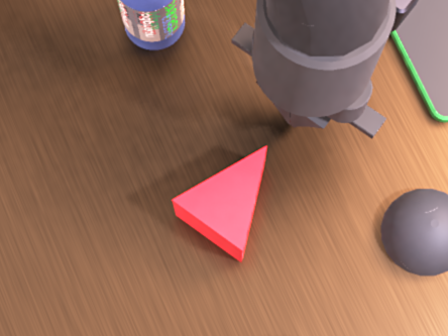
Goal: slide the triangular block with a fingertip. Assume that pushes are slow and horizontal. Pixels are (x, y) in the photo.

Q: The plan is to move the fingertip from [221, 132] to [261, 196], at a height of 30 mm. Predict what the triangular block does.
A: It slides, and turns clockwise by about 50° (seen from above).
